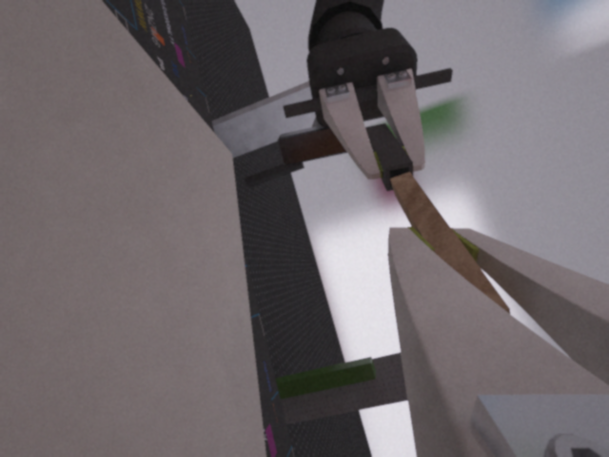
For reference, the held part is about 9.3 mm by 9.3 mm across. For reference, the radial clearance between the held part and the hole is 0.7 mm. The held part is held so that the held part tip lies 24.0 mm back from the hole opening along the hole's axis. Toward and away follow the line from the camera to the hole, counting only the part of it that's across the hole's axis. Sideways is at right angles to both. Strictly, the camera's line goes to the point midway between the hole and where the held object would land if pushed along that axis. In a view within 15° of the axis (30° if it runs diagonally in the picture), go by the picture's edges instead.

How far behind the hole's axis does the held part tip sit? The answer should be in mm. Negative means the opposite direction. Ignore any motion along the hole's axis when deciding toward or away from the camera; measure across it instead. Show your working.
Tip at (402, 183), hole at (399, 177)
Gap along the axis ≈ 24.0 mm
Pushed straight in, it lands at (390, 163)
Its miss has a component of 16.7 px toward the viewer
Scale that way ≈ 1.58 px/mm
Offset = 16.7 / 1.58 = 10.6 mm
=> -10.6
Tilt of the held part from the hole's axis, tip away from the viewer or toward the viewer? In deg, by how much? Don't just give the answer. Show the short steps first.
If it were straight, the held part would be seen about 32° from end-on
It's seen about 29° from end-on
Its back end leans 32 - 29 = 3° toward the viewer, so its tip points away from the viewer
=> Away, 3°
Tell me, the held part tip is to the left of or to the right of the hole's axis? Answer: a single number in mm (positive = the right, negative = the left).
-0.4
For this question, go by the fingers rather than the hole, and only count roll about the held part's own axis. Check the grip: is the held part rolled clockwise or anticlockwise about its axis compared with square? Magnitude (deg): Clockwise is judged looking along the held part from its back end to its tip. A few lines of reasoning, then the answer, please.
Across its tip, its midline runs from (392, 187) to (412, 180)
Square in the fingers, that would run from (392, 183) to (412, 184)
So it's rolled about 23° anticlockwise
=> Anticlockwise, 23°
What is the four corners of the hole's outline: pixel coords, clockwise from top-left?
(389, 170), (409, 166), (409, 183), (390, 187)
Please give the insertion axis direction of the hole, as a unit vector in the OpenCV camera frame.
[0.00, -0.58, 0.81]
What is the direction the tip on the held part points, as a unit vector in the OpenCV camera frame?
[0.02, -0.53, 0.85]
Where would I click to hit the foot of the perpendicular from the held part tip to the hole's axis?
(411, 199)
